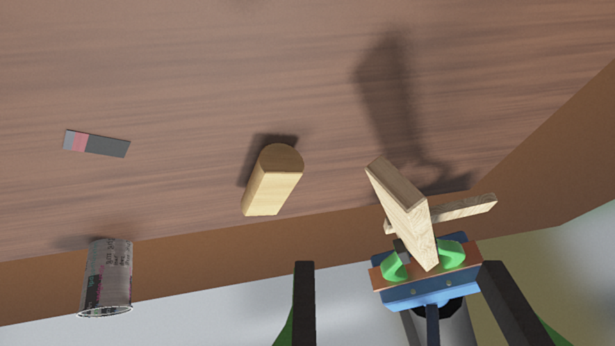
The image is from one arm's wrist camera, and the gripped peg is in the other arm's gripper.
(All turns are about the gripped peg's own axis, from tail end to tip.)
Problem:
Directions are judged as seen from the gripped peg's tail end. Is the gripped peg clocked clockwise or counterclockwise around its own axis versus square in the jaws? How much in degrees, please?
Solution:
22 deg clockwise

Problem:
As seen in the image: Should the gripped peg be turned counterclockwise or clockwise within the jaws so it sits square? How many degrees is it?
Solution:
22 deg clockwise
